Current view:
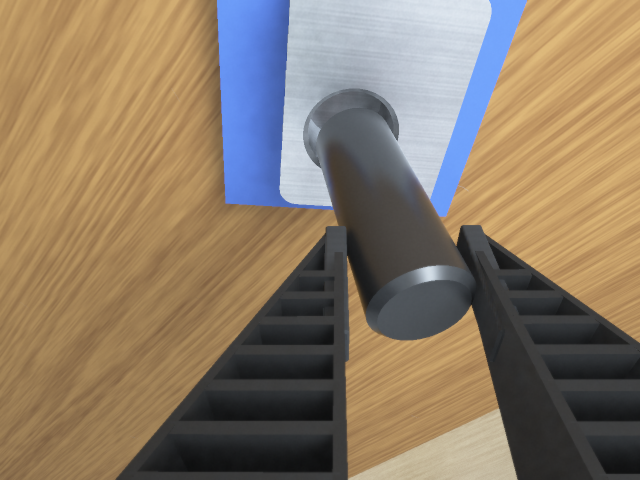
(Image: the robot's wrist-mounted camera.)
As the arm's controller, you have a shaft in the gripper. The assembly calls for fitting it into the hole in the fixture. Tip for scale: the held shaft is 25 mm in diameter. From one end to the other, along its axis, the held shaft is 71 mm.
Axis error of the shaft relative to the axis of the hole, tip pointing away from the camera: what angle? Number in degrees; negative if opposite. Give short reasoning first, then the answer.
If it were straight, the shaft would be seen about 29° from end-on
It's seen about 34° from end-on
Its rear end leans 34 - 29 = 5° away from the camera, so its tip points toward the camera
Answer: -5
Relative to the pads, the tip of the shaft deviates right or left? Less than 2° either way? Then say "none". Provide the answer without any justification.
Left
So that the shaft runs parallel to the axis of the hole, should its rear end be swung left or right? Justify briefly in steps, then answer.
Tip at (352, 139)
50 mm back along its center line: (395, 243)
If it were straight, that would be at (372, 238)
The difference has a component of 21.5 px right
At about 4.08 px/mm, that's 21.5 / 4.08 = 5.3 mm
Its rear end leans asin(5.3 / 50) = 6° that way, so its tip points left
Answer: Left
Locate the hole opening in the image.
(351, 135)
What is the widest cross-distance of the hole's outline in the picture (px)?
87 px
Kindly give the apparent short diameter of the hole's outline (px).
78 px
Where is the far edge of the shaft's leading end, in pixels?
(357, 165)
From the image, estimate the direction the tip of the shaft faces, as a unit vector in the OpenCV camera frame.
[-0.18, -0.68, 0.71]
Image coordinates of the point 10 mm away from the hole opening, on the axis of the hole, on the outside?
(354, 150)
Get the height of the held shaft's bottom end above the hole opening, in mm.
3.0 mm
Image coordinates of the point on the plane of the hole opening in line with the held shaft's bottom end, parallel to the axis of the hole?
(351, 135)
